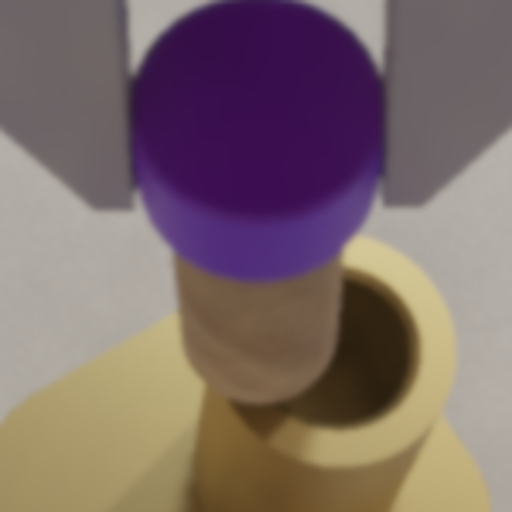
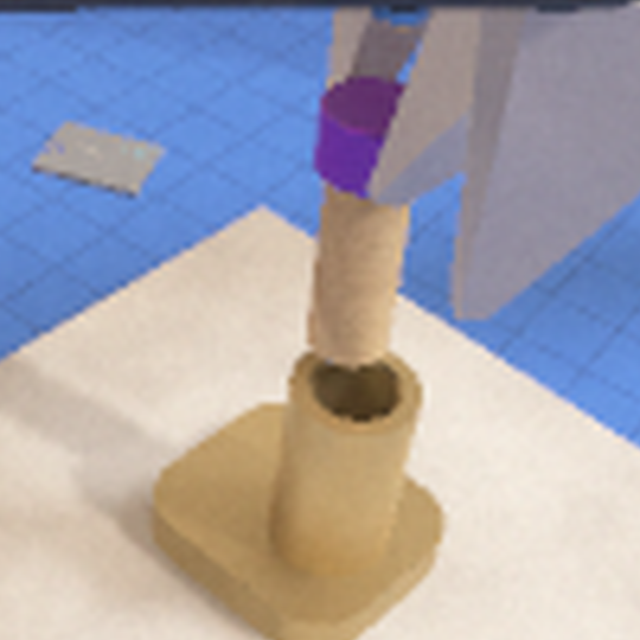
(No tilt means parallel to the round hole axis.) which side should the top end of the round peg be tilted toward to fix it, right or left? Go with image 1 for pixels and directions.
right
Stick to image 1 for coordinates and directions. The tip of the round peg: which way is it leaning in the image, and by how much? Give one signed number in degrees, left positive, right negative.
-4.4°
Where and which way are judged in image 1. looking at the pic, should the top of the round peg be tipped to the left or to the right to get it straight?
right
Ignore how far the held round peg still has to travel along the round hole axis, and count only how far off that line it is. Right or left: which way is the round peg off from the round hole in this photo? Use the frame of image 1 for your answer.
It's off to the left.
